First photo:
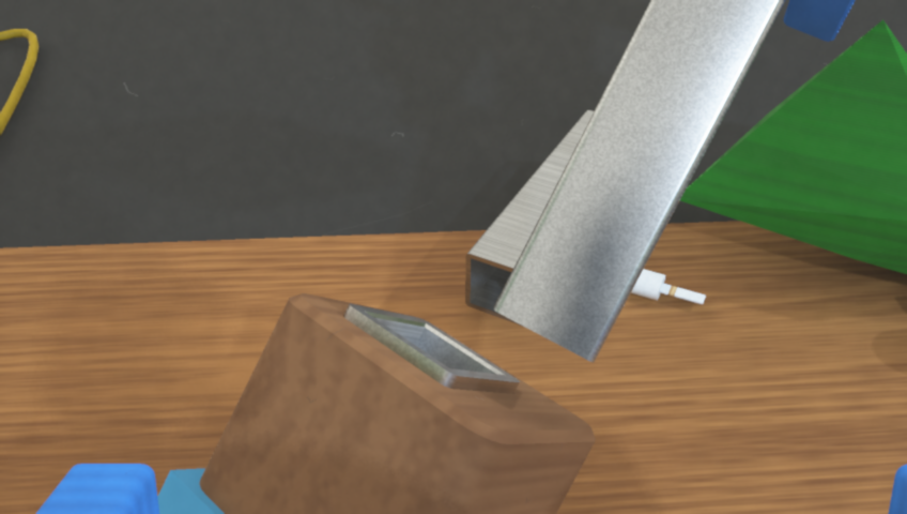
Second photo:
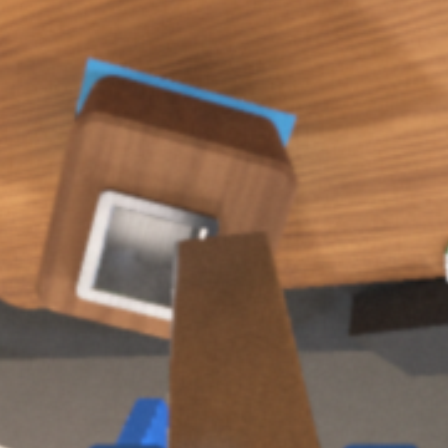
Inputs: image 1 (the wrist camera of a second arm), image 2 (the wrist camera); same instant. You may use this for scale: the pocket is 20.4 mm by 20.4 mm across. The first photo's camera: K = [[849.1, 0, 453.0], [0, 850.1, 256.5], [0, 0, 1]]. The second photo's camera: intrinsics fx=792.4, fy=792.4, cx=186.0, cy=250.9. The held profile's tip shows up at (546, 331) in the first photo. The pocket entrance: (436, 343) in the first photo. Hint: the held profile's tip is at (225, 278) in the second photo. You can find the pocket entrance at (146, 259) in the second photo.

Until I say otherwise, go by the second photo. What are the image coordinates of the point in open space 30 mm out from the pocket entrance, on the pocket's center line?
(139, 325)

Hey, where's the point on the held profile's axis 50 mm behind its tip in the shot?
(240, 421)

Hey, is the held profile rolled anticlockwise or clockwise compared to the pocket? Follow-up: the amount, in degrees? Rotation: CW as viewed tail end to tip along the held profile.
Anticlockwise, 23°

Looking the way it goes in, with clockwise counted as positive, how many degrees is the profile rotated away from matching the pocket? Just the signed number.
-23

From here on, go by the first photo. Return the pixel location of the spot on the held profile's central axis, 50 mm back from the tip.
(673, 86)

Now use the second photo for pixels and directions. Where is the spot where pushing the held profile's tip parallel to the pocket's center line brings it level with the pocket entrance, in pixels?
(223, 254)

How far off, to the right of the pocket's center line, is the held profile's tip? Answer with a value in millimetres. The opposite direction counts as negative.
17

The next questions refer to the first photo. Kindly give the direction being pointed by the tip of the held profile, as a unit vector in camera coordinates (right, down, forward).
[-0.45, 0.89, 0.09]

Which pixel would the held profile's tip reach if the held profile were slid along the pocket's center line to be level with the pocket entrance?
(516, 388)

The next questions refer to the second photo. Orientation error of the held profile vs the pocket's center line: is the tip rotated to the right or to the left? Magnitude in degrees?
0°

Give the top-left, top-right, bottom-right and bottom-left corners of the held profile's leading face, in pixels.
(172, 240), (268, 230), (276, 314), (184, 324)

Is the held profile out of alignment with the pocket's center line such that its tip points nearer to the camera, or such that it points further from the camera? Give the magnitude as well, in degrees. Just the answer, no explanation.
0°

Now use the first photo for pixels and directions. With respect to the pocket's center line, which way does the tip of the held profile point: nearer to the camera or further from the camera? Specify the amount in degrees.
0°

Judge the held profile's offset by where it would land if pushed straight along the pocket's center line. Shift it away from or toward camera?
Away
